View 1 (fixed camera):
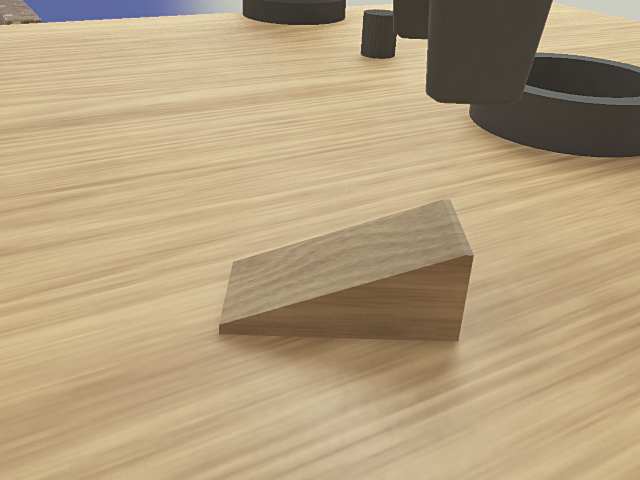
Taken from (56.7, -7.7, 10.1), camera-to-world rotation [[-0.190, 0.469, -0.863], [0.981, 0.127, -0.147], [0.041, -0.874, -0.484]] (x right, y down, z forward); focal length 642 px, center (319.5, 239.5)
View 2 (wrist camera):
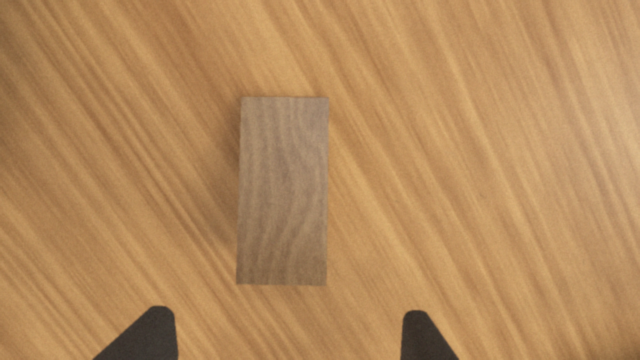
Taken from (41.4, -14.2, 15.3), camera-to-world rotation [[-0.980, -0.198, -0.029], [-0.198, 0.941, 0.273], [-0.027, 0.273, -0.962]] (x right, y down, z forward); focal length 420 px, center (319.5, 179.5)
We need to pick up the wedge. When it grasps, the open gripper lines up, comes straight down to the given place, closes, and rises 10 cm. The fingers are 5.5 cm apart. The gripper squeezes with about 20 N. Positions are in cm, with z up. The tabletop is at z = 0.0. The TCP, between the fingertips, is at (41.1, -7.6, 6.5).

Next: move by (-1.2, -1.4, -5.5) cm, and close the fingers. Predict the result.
A finger hits the wedge on the way in.

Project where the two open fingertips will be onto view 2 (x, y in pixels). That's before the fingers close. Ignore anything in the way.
(266, 213) and (419, 215)

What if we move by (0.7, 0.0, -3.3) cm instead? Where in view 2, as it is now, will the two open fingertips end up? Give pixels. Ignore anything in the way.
(192, 267) and (364, 269)
